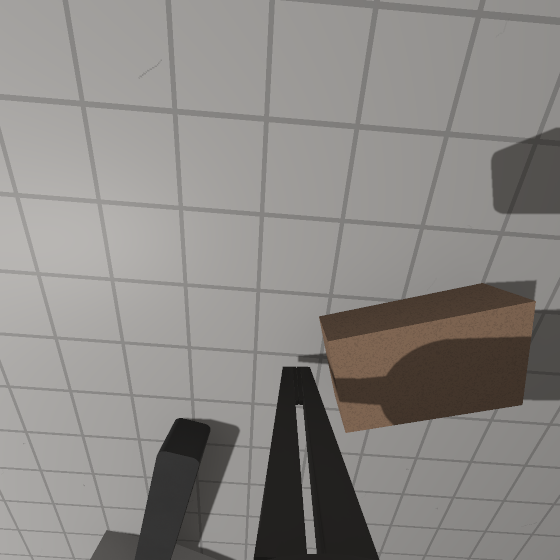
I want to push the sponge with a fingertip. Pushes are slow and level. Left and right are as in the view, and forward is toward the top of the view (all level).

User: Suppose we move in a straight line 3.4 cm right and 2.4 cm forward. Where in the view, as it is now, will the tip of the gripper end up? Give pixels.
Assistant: (353, 334)

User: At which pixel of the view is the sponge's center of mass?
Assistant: (414, 357)

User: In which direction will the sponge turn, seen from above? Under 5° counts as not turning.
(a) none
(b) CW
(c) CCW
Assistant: b

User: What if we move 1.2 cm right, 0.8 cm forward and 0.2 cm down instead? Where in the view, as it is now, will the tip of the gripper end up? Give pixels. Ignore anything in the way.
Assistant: (314, 355)
